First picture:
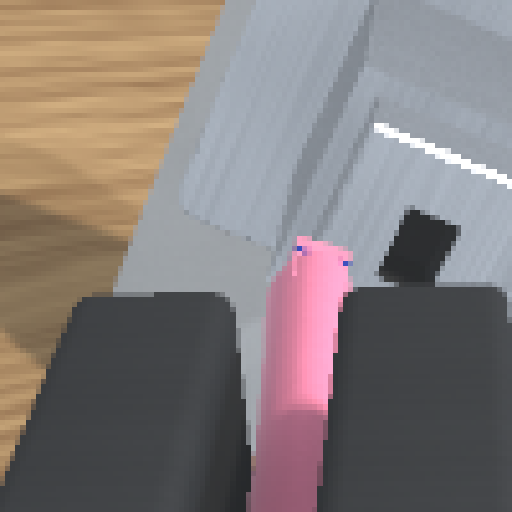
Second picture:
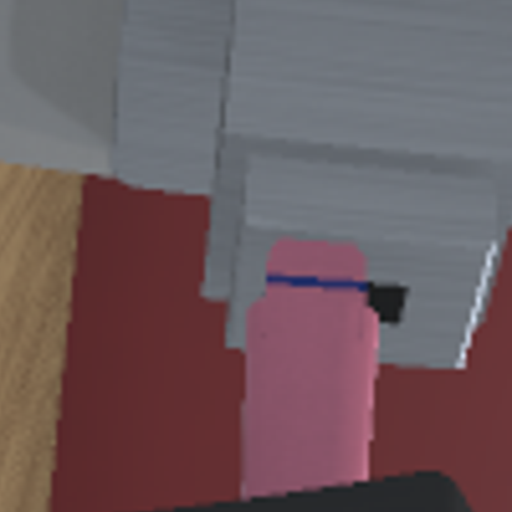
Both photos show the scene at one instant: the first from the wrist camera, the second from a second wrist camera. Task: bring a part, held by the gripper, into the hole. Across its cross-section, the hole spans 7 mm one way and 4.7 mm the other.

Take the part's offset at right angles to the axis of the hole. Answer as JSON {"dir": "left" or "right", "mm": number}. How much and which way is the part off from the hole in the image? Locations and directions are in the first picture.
{"dir": "left", "mm": 9}
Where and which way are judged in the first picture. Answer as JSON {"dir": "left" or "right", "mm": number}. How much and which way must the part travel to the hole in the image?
{"dir": "right", "mm": 9}
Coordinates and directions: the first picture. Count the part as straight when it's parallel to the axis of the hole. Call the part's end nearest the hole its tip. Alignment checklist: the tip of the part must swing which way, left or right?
right
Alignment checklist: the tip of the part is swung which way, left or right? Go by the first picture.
left
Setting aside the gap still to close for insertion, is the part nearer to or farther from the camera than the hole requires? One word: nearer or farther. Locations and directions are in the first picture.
farther
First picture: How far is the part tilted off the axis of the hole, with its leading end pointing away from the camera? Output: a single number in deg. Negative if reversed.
-1
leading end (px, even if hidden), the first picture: (310, 267)
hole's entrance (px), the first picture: (418, 252)
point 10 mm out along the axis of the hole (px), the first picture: (415, 310)
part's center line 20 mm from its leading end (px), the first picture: (299, 402)
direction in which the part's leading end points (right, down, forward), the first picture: [-0.03, -0.60, 0.80]
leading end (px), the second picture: (316, 255)
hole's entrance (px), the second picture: (356, 301)
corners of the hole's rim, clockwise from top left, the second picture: (312, 276), (409, 286), (399, 324), (305, 315)
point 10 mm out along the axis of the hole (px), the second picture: (353, 410)
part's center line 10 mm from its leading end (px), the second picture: (310, 372)
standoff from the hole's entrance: 2 mm
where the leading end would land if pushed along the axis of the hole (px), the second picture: (317, 229)
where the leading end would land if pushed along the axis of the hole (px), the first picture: (313, 254)
